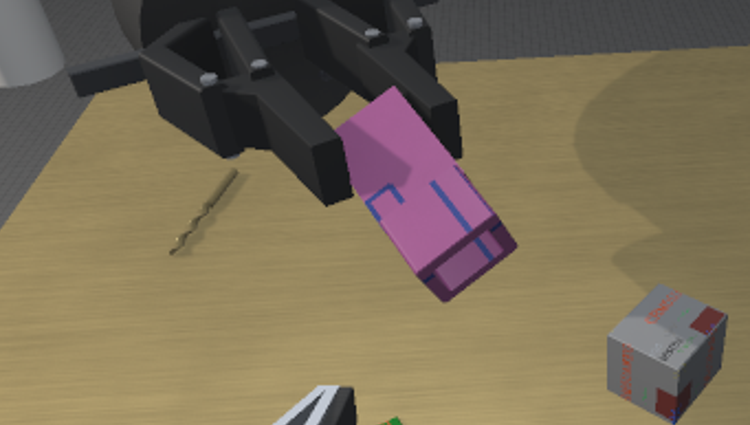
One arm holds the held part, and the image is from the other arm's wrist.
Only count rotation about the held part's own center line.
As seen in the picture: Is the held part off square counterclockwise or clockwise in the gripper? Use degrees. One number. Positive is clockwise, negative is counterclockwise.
-26
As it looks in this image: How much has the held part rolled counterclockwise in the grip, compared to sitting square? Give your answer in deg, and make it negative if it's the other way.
+26
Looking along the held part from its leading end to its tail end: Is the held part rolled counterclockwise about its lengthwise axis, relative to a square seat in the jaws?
Yes
